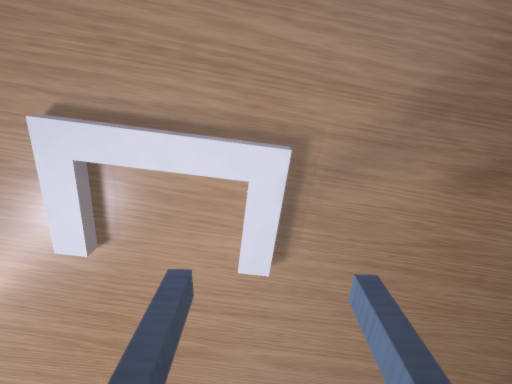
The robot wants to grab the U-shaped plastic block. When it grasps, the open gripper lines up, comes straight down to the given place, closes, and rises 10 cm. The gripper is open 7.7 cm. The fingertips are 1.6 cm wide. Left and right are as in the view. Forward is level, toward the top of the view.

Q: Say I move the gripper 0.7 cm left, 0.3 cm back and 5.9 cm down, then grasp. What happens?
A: It's held firmly, and lifts cleanly.

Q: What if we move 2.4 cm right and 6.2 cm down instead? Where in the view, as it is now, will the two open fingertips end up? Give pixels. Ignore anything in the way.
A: (247, 221) and (352, 224)

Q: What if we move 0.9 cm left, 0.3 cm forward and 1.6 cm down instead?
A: (183, 256) and (323, 260)

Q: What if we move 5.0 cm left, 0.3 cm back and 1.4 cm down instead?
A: (108, 268) and (248, 272)

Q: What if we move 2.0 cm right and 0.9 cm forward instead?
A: (233, 266) and (395, 270)
